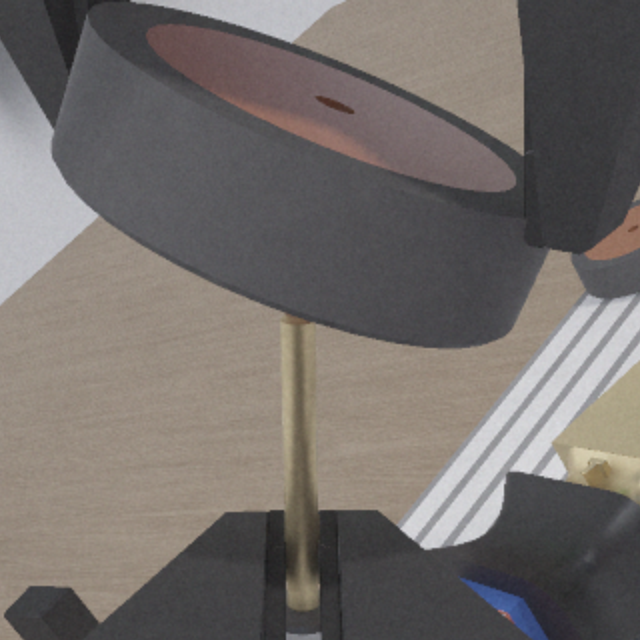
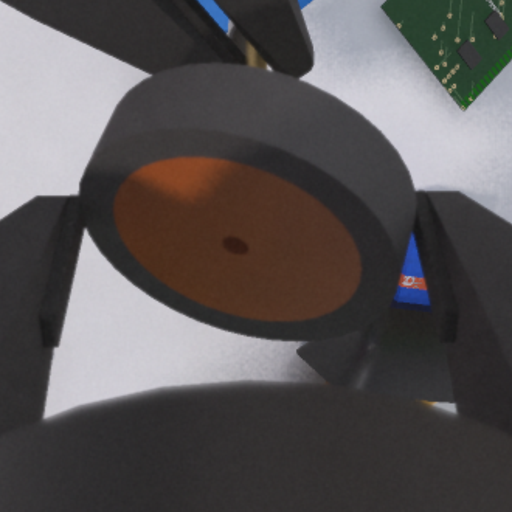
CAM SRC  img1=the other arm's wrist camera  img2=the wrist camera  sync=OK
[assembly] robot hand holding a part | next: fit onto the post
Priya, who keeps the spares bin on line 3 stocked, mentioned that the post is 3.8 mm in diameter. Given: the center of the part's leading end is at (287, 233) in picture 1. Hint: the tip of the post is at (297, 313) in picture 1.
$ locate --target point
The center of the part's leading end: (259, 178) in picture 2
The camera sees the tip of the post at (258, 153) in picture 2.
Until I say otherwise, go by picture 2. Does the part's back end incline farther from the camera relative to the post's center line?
Yes
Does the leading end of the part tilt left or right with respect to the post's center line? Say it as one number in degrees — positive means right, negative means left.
17
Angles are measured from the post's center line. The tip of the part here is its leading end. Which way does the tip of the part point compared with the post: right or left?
Right
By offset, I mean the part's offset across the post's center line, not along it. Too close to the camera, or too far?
Too close.
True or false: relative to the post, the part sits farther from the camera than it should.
False
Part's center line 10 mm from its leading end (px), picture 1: (323, 137)
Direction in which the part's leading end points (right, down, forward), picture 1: [-0.35, 0.81, 0.48]
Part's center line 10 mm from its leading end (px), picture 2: (241, 229)
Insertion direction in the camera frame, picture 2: [-0.01, -0.64, 0.77]
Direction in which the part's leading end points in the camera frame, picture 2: [0.28, -0.78, 0.57]
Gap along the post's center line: 8.8 mm
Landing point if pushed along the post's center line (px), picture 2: (259, 145)
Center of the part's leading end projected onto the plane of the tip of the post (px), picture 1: (288, 317)
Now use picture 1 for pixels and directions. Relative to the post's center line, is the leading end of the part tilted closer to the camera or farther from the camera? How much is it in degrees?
0°
